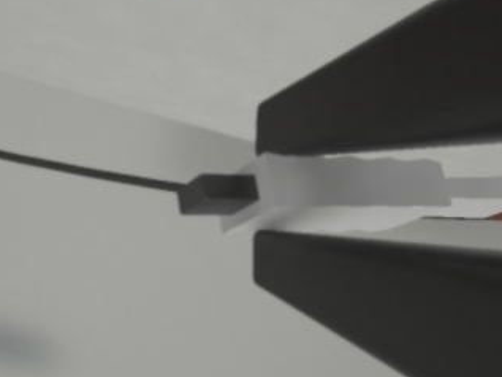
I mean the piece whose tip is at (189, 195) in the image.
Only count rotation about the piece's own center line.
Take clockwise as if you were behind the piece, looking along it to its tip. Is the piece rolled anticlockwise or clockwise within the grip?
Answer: Clockwise
